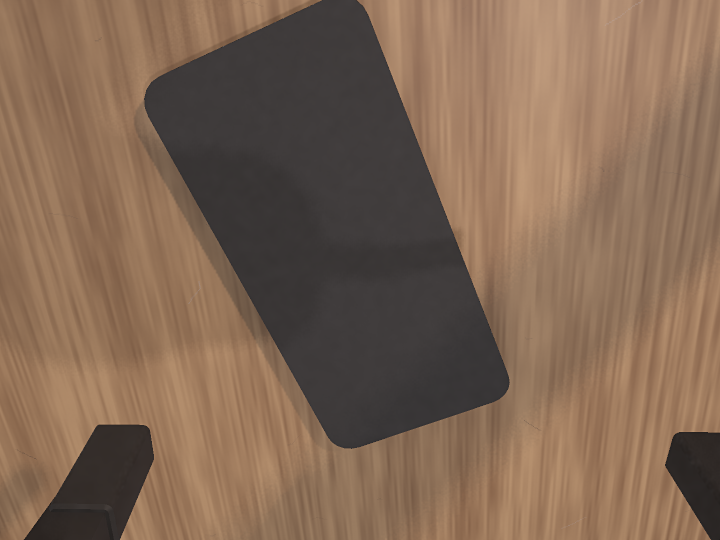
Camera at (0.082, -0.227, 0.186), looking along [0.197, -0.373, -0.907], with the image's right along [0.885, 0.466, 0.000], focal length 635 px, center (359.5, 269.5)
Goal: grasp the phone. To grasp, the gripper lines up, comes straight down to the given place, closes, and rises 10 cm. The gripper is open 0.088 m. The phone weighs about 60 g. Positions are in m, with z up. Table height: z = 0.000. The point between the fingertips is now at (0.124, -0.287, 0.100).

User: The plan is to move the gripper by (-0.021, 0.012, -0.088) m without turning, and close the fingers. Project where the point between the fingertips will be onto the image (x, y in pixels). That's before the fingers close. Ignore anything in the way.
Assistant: (346, 179)

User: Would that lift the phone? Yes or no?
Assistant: No
